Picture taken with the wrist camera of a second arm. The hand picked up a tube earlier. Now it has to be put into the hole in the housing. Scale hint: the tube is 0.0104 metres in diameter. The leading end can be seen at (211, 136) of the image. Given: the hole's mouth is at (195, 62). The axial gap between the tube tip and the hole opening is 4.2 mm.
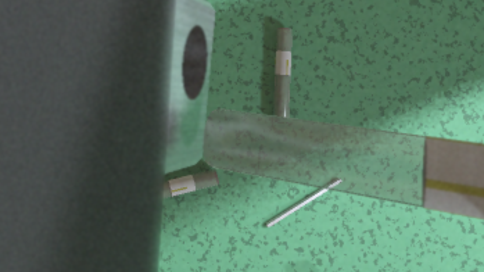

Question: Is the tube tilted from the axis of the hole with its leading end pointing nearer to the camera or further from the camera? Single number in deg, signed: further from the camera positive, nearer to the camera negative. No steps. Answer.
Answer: 0.0

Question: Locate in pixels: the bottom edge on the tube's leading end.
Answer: (208, 163)

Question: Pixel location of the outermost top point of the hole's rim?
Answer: (199, 25)

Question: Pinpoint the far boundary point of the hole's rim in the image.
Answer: (207, 66)

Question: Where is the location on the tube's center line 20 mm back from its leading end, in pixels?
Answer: (331, 156)

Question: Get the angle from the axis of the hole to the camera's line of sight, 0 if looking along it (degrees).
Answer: 70.6

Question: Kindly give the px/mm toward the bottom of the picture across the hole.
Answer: 5.4

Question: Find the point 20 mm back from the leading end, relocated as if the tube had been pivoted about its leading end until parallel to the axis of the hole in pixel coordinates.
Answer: (331, 156)

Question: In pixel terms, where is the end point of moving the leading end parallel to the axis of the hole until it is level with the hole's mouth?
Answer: (189, 133)

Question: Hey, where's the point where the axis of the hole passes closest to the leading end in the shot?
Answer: (217, 64)
